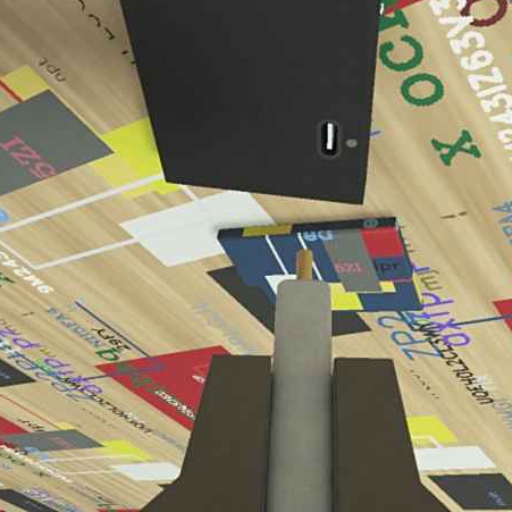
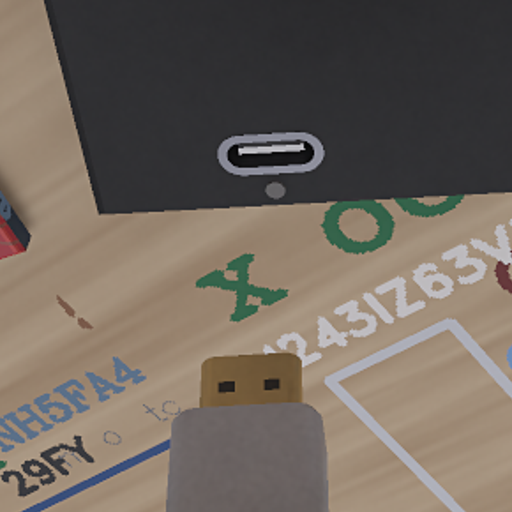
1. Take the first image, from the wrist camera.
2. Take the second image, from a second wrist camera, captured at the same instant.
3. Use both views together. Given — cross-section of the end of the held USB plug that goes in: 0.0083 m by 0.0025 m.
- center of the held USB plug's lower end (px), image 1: (304, 264)
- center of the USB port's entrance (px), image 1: (329, 139)
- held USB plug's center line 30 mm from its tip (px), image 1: (300, 448)
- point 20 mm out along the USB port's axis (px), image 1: (313, 220)
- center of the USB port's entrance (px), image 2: (270, 153)
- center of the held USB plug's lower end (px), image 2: (251, 362)
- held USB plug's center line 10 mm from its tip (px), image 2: (249, 465)
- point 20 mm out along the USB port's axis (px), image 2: (254, 285)
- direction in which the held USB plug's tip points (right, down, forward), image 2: [0.02, -0.71, 0.70]
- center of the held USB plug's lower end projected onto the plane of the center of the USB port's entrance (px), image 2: (276, 153)
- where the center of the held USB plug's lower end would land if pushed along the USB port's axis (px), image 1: (329, 137)
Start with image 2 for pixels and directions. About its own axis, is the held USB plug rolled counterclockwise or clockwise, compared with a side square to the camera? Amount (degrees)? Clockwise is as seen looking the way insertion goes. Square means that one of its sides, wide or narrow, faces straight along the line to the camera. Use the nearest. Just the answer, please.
counterclockwise, 7°
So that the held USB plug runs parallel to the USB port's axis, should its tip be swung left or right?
right
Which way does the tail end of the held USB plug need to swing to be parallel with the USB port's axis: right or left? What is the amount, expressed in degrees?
left, 5°
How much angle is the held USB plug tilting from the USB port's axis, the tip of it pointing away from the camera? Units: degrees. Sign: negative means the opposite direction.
-7
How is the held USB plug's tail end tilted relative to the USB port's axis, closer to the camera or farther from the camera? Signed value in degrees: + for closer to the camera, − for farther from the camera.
-7
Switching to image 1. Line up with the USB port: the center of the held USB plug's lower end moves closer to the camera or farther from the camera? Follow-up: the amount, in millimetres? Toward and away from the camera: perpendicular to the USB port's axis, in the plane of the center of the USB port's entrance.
farther, 0.6 mm
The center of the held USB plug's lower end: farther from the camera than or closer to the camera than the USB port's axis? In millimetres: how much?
closer, 0.6 mm
